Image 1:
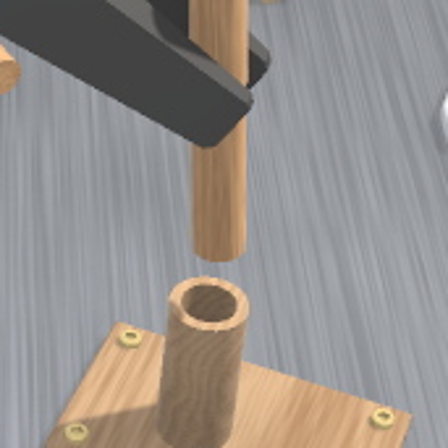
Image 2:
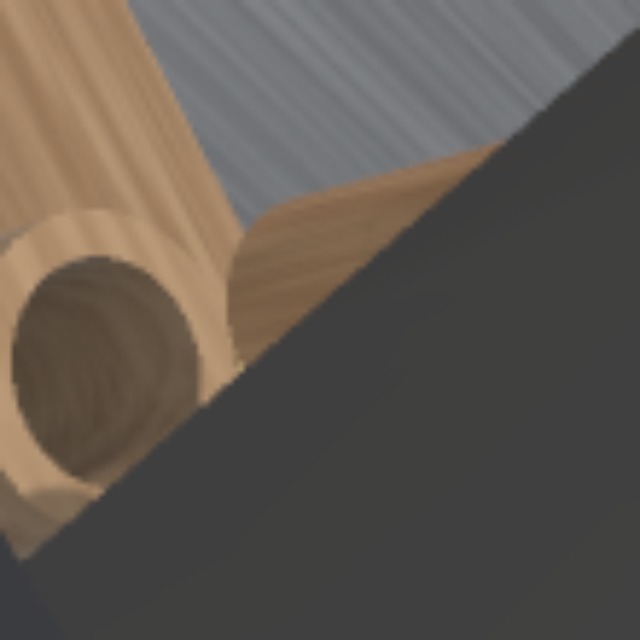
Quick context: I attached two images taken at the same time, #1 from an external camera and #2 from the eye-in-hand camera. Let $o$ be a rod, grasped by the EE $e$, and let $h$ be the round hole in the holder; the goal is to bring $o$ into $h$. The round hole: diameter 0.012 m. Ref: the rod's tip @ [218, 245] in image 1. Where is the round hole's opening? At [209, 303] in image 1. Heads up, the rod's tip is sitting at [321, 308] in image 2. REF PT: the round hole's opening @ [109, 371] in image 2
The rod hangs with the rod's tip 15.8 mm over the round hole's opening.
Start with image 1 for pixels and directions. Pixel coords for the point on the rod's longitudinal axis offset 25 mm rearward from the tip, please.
[218, 146]

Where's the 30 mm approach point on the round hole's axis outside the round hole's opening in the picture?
[223, 190]

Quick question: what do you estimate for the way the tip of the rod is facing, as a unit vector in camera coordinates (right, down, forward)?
[0.02, 0.87, 0.50]

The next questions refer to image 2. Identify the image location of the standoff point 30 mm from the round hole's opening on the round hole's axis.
[520, 253]

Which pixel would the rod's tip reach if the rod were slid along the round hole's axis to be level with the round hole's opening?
[115, 367]

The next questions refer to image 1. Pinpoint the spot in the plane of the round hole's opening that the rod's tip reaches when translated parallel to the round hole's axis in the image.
[211, 304]

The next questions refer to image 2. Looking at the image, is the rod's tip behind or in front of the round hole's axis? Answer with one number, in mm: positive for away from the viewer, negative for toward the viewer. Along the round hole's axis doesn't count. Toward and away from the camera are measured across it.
0.5

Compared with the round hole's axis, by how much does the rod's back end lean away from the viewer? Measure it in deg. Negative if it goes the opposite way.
-5.5

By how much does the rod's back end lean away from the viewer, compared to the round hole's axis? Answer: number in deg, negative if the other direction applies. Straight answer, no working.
-5.5
